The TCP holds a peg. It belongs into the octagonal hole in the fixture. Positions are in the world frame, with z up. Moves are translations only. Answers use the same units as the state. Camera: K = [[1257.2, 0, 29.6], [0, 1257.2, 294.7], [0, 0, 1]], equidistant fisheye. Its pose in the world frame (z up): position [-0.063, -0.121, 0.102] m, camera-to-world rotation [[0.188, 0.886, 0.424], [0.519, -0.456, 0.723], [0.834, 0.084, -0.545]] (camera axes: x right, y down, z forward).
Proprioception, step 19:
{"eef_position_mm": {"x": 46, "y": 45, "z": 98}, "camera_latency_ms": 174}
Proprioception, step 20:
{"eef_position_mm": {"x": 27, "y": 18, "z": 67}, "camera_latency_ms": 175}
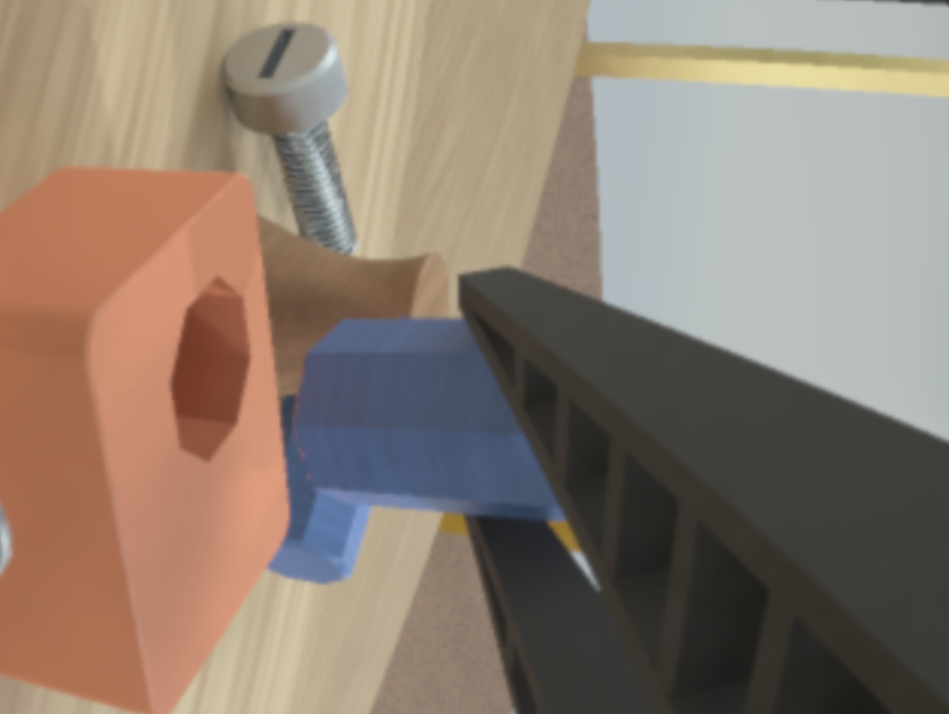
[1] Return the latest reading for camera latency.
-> 175 ms
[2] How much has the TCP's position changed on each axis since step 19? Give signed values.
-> {"x": -19, "y": -27, "z": -31}
